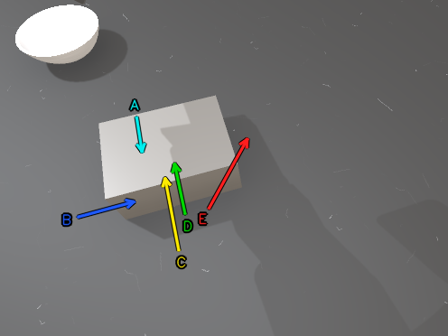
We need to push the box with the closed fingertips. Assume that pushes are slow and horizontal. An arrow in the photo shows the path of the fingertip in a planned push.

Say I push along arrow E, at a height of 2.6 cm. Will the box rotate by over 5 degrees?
Yes.
